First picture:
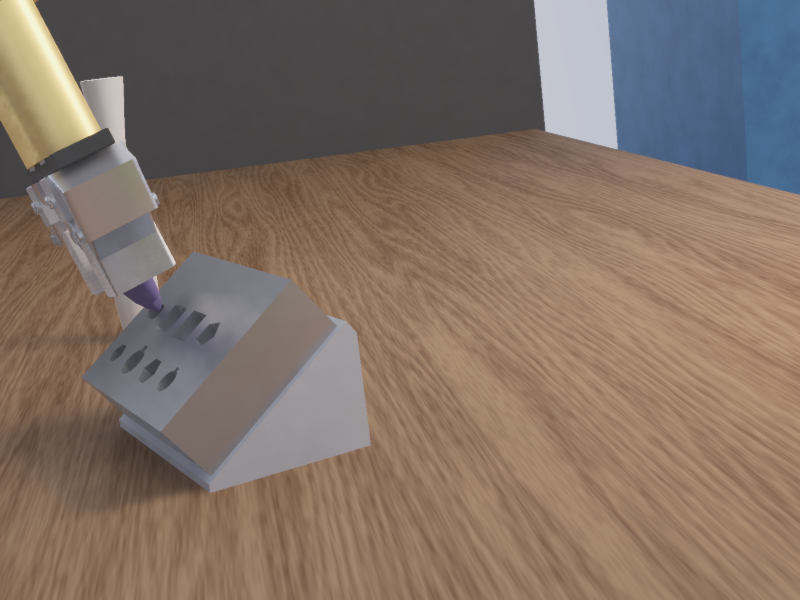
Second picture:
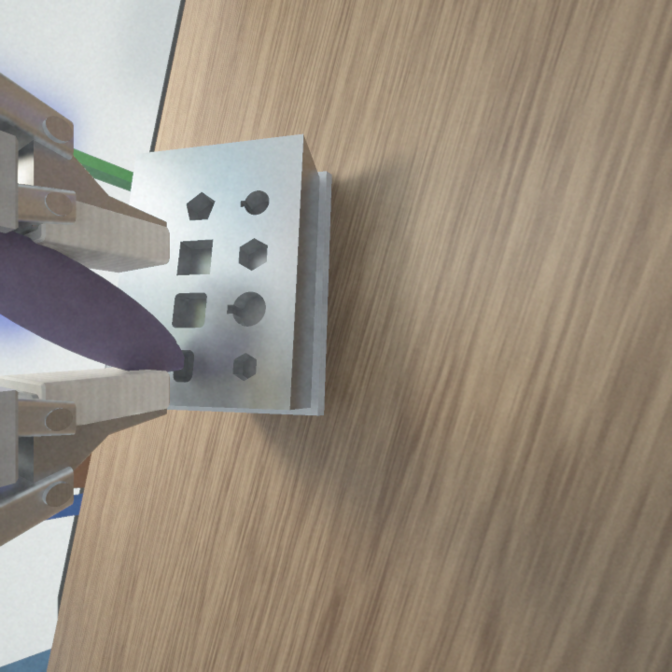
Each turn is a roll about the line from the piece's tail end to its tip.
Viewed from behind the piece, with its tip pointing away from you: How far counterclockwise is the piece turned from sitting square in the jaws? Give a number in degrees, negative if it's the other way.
16
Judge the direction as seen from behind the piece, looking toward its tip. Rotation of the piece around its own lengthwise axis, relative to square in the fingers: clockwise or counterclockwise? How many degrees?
counterclockwise, 16 degrees
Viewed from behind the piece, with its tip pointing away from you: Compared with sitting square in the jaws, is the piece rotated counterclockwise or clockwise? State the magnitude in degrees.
counterclockwise, 16 degrees
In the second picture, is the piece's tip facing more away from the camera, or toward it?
away
